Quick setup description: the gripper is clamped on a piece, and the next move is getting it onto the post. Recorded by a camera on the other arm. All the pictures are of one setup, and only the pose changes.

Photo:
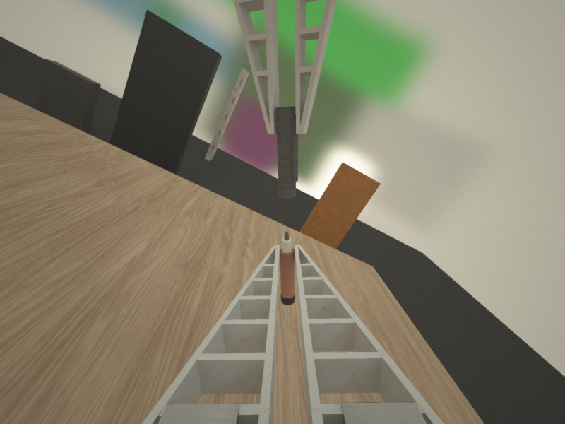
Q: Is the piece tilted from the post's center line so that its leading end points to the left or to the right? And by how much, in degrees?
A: 0.0 deg
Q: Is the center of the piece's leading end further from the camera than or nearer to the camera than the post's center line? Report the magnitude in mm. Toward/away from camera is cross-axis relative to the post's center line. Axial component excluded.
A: further, 3.1 mm
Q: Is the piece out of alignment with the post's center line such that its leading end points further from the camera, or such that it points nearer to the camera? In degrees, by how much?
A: 0.0 deg
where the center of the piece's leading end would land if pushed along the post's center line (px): (287, 229)

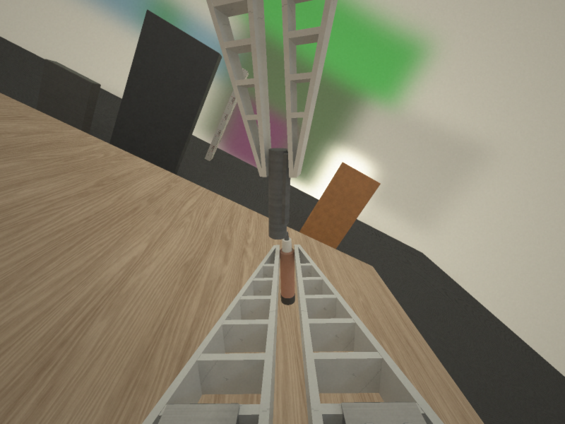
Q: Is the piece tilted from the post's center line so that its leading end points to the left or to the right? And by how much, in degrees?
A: left, 2.7 deg
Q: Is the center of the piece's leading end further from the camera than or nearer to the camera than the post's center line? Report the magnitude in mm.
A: nearer, 9.7 mm
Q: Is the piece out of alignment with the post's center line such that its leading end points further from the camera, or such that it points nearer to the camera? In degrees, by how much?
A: further, 0.8 deg
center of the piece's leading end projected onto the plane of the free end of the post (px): (277, 239)

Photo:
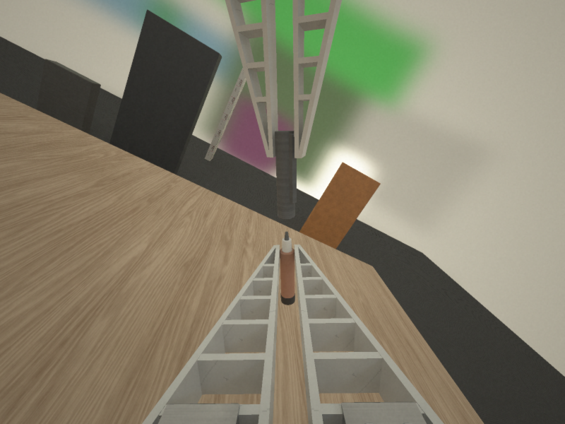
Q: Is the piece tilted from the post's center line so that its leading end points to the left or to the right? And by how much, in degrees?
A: 0.0 deg
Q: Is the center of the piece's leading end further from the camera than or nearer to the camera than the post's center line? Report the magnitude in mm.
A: 0.0 mm
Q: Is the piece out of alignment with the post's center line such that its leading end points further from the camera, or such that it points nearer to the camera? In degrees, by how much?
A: 0.0 deg
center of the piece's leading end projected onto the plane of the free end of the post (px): (286, 232)

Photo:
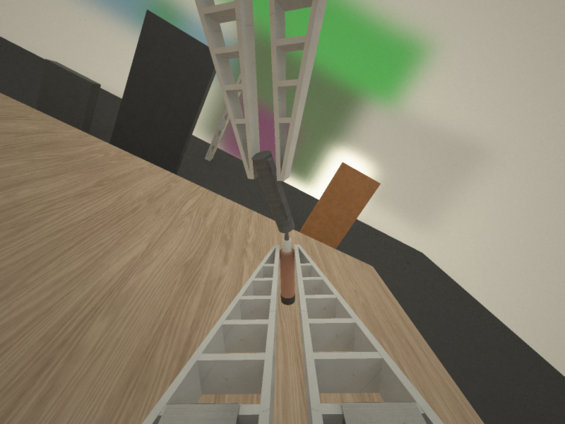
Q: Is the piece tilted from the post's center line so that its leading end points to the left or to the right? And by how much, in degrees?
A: right, 14.2 deg
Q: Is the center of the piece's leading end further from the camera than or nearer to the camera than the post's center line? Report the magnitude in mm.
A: nearer, 0.1 mm
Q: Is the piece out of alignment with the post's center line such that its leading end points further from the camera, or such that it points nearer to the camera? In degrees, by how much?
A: further, 13.5 deg
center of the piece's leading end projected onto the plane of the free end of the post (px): (286, 232)

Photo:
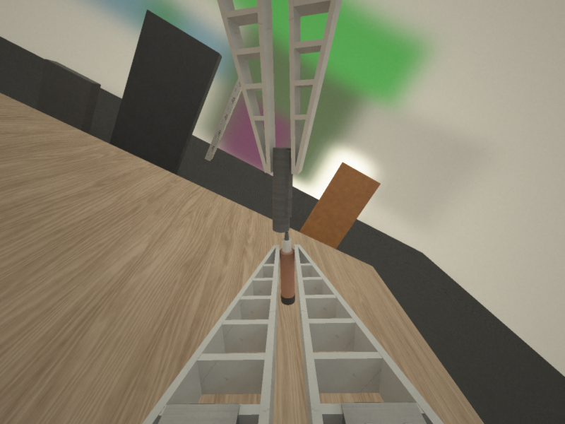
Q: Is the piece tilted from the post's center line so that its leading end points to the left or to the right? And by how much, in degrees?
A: left, 2.5 deg
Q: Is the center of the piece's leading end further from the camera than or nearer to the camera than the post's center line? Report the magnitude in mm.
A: nearer, 0.6 mm
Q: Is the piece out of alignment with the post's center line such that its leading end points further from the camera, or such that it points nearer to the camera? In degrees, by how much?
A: nearer, 3.3 deg
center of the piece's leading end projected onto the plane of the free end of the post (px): (281, 232)

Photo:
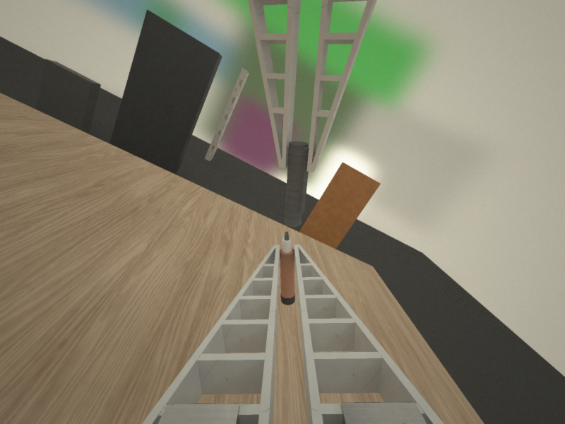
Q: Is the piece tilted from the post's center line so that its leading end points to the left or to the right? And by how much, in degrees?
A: left, 4.1 deg
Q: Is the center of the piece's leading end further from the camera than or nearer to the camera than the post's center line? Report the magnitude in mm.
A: further, 2.7 mm
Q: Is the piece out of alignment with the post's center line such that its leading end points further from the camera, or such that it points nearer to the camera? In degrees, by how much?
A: further, 5.5 deg
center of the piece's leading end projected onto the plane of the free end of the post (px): (292, 230)

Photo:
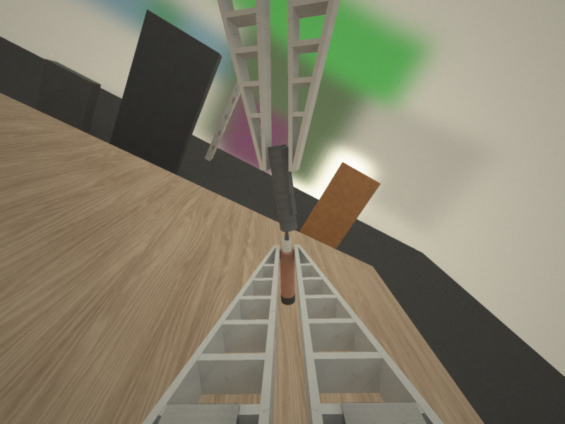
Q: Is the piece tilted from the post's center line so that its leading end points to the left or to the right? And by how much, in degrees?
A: right, 6.9 deg
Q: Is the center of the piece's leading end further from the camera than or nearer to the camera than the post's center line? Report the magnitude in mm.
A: nearer, 3.2 mm
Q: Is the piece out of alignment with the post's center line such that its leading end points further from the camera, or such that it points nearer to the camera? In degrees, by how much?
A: nearer, 7.1 deg
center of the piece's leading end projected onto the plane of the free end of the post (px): (288, 234)

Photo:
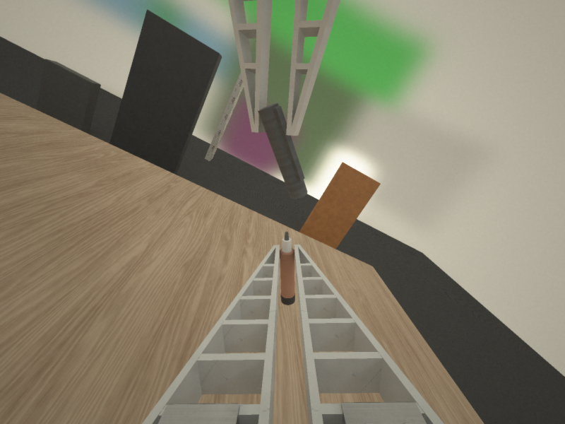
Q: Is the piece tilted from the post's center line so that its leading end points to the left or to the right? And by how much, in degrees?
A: right, 18.0 deg
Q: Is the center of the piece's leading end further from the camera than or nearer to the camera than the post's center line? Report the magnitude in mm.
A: nearer, 3.0 mm
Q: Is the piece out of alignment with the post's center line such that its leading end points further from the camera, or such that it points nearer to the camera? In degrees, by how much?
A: further, 7.6 deg
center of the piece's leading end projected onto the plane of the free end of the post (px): (299, 234)
